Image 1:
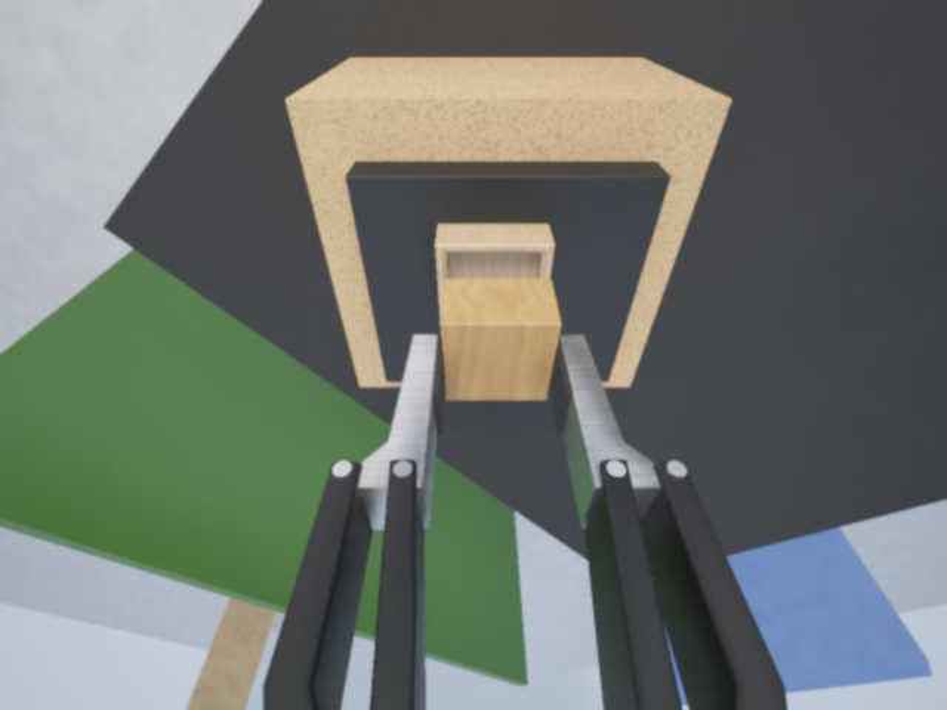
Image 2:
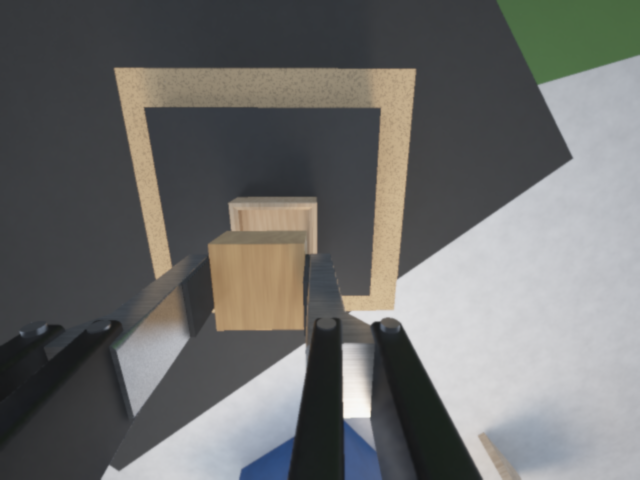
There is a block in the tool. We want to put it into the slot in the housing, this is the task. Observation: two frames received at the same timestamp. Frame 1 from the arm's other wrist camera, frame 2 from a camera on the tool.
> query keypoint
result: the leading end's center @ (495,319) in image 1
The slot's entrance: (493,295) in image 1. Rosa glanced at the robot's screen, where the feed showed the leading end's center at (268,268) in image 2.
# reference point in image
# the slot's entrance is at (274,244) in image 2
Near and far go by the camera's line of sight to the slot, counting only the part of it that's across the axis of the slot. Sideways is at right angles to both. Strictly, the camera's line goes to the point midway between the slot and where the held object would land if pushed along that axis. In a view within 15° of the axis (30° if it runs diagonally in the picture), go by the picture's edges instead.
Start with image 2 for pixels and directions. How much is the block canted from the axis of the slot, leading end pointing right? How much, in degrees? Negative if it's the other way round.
1
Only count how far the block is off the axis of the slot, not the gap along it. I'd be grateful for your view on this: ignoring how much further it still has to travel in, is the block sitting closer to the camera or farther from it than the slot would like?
farther
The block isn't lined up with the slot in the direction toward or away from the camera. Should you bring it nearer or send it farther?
Nearer
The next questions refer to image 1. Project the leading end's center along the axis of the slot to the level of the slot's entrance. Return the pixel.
(493,286)
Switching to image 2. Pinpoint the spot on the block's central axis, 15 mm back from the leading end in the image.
(263,279)
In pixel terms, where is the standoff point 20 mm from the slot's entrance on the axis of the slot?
(269,256)
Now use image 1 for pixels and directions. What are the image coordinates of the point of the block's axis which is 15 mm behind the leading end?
(497,345)
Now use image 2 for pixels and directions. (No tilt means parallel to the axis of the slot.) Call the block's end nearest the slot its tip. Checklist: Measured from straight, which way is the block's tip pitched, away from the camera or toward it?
The tip is pitched 3° away from the camera.
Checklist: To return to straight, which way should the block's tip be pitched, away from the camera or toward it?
The tip should be pitched 3° toward the camera.
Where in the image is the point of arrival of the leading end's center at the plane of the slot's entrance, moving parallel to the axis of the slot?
(275,252)
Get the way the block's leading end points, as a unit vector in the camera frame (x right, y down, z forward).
[-0.01, -0.25, 0.97]
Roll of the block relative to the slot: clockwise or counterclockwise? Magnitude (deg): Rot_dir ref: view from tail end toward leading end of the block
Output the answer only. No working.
0°
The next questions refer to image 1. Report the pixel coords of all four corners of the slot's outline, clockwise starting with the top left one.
(446,254), (543,254), (533,331), (449,331)
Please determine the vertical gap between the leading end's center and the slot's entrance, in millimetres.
24
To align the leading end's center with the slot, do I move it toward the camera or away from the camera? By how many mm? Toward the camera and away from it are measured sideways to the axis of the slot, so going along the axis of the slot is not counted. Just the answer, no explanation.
5 mm away
